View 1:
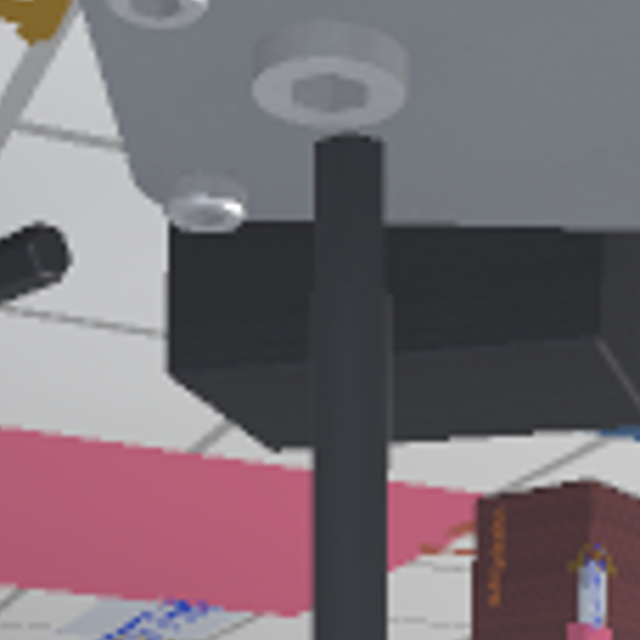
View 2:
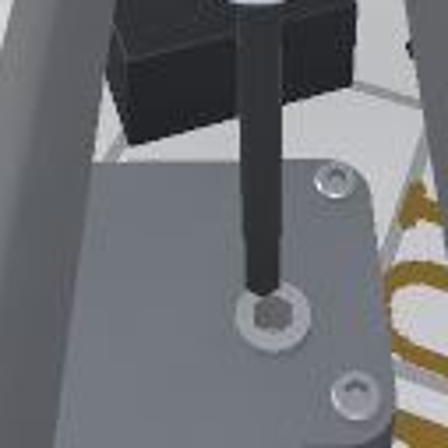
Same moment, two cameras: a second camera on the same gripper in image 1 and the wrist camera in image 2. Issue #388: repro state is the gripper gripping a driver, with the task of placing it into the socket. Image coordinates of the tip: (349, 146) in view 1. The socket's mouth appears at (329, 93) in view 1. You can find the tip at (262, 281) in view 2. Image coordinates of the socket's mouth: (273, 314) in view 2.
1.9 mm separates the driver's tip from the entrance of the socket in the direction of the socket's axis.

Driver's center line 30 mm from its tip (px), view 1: (349, 589)
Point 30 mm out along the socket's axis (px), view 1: (316, 550)
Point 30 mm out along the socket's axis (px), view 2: (278, 156)
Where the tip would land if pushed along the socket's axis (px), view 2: (262, 291)
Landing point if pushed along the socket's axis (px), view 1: (350, 117)

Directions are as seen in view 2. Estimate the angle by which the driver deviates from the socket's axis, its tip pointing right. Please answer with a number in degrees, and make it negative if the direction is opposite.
1.7

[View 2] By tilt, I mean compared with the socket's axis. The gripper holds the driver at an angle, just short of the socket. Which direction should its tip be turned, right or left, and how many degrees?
Left, 1.7 degrees

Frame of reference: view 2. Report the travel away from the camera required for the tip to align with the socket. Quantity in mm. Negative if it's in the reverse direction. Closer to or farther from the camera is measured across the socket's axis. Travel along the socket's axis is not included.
-3.5

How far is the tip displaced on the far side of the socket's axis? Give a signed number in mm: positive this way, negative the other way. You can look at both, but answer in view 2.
3.5
